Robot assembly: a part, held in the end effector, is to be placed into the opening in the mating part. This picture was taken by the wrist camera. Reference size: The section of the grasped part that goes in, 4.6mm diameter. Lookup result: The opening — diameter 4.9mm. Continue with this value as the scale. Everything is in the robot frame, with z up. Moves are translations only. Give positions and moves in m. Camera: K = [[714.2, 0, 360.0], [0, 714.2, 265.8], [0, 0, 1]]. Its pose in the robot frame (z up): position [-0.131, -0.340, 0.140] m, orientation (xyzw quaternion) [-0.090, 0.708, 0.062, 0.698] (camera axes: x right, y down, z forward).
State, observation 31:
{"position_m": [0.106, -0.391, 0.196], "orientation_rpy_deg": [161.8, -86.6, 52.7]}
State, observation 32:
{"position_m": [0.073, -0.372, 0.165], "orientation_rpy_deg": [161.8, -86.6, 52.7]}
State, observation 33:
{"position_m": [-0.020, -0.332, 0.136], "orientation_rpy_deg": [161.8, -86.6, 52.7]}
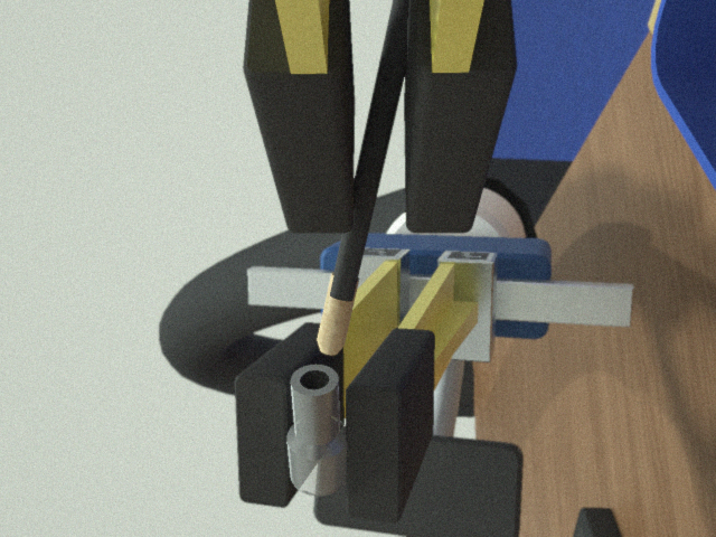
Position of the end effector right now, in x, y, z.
[-0.020, -0.332, 0.136]
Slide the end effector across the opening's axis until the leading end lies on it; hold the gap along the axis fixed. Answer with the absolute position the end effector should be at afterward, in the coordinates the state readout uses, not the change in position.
[-0.020, -0.332, 0.139]
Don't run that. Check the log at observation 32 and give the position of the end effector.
[0.073, -0.372, 0.165]
